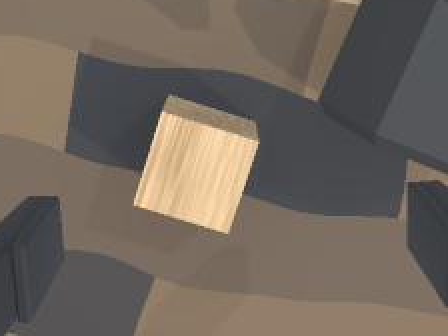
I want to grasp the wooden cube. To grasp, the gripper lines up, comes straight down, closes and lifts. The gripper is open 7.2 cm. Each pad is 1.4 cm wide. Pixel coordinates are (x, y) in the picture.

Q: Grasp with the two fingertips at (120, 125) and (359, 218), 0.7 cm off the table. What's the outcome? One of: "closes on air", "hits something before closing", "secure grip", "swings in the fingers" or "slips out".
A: secure grip
